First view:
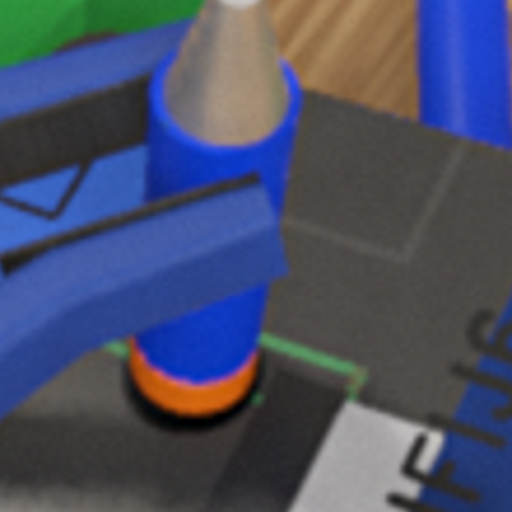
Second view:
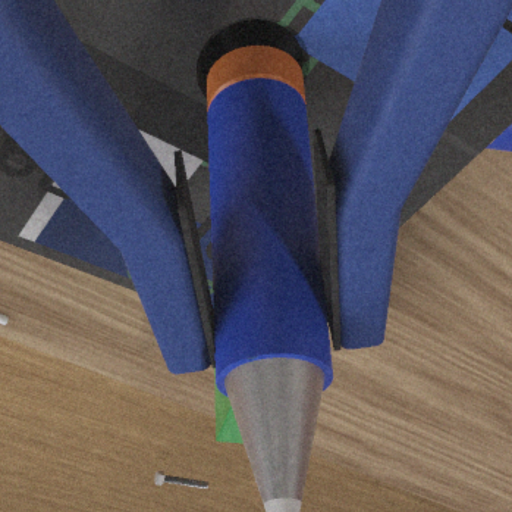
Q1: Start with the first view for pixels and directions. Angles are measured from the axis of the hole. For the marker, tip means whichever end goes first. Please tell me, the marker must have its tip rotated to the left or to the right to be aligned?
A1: To the right.
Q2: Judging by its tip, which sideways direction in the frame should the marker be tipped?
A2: Right
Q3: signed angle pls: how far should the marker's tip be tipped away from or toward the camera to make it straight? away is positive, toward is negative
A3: -4°
